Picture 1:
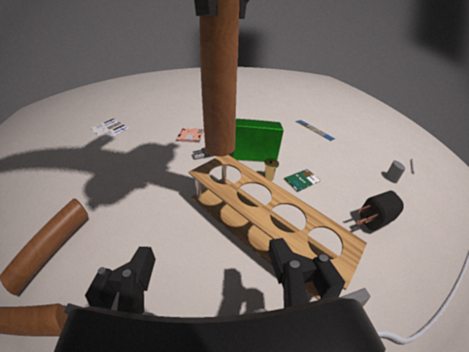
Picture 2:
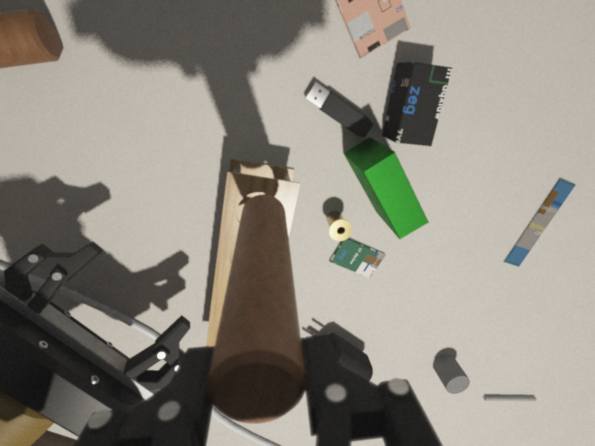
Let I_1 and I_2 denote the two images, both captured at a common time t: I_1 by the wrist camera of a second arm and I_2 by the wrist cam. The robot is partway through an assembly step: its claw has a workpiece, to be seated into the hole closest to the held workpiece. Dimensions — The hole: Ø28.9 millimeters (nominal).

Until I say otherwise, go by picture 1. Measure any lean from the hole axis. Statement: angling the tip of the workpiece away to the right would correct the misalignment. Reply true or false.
false
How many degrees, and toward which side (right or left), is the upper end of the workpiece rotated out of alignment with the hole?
2.1° to the left
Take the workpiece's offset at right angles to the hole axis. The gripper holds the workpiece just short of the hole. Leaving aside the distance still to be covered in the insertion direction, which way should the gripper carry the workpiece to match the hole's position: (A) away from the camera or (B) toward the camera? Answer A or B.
B
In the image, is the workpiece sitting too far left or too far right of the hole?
Left
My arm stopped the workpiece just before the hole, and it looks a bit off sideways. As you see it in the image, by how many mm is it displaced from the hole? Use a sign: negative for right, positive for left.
+5.2 mm
